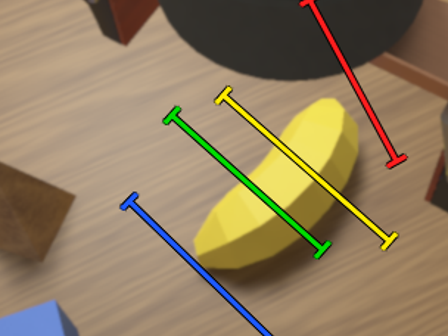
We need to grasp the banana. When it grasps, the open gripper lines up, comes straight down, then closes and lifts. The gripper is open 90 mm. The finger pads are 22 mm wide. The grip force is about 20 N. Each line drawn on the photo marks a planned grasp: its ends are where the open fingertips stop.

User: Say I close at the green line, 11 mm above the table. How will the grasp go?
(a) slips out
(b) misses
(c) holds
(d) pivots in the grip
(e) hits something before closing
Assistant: c
